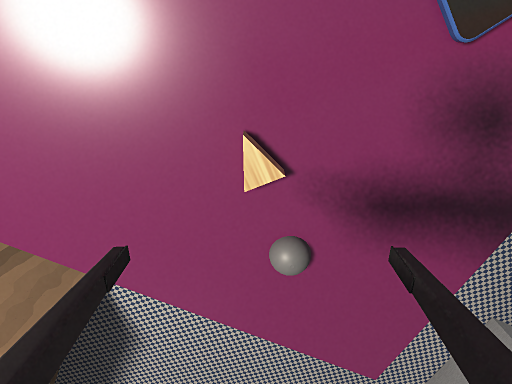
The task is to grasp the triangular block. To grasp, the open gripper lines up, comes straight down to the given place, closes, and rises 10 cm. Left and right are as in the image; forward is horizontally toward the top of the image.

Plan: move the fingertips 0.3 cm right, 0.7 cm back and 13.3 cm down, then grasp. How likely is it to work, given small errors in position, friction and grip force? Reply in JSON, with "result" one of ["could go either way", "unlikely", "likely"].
{"result": "could go either way"}

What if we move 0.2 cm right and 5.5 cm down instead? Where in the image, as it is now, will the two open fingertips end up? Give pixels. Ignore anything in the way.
[173, 193] and [351, 193]

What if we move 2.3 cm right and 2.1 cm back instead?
[197, 299] and [440, 300]

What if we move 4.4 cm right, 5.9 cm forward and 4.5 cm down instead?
[254, 72] and [477, 72]

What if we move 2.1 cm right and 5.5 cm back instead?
[199, 363] and [418, 364]
